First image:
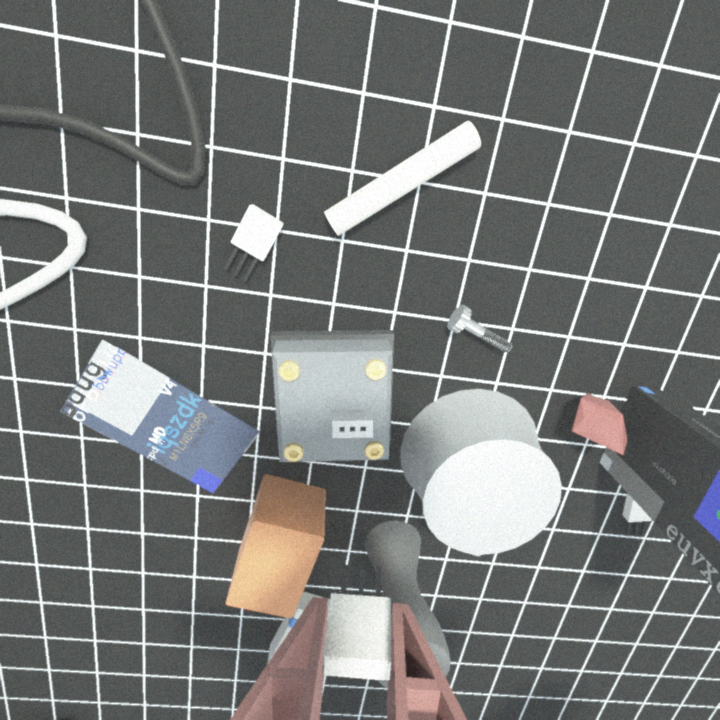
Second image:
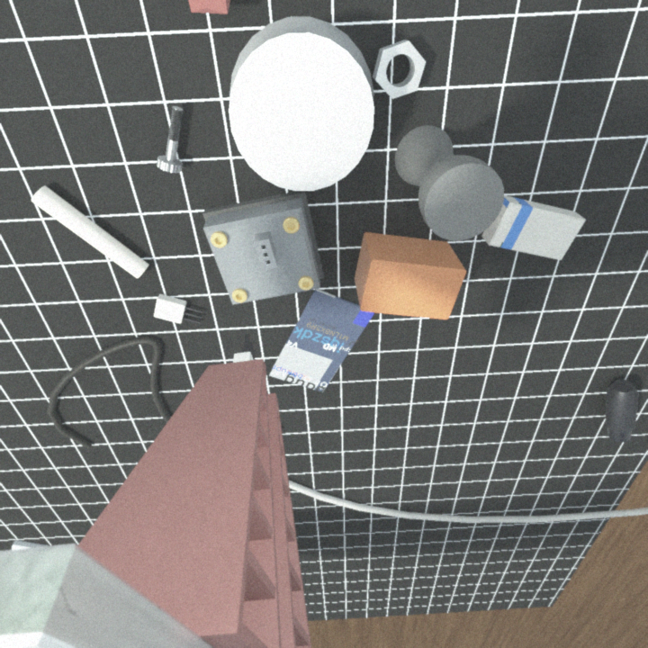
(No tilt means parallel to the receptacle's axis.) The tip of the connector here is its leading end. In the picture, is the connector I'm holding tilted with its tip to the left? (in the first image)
No
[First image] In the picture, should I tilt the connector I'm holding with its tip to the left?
Yes
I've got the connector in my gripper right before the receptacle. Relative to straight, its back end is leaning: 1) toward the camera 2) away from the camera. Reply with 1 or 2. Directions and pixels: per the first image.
1
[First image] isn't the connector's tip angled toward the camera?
no
